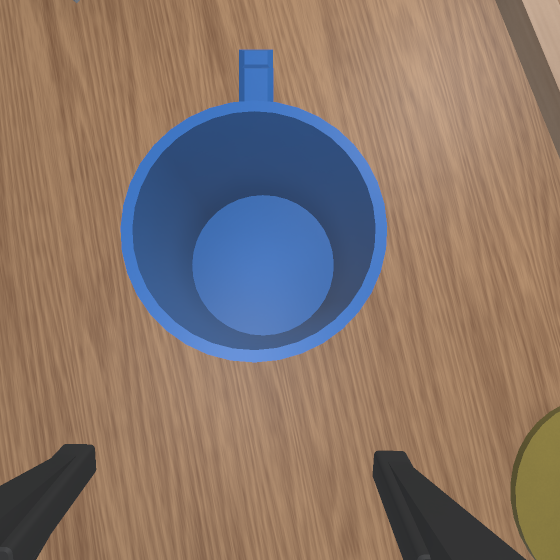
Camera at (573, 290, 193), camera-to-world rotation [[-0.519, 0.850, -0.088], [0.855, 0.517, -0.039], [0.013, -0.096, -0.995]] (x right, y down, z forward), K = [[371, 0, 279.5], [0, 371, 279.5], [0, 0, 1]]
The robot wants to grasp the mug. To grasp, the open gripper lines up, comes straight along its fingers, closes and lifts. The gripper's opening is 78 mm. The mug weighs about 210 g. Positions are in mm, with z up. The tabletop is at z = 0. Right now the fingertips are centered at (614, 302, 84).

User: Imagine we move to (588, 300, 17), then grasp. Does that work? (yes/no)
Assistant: no

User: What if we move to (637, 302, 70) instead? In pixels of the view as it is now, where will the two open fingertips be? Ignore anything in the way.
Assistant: (74, 508) and (324, 513)

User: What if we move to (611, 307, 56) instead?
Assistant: (148, 428) and (367, 433)

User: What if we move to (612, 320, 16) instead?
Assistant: (201, 420) and (370, 424)

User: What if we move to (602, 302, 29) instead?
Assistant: (173, 384) and (353, 388)

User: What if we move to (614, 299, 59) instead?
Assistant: (123, 427) and (347, 432)

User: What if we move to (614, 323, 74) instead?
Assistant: (169, 482) and (423, 487)

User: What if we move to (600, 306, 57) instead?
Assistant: (163, 402) and (381, 407)
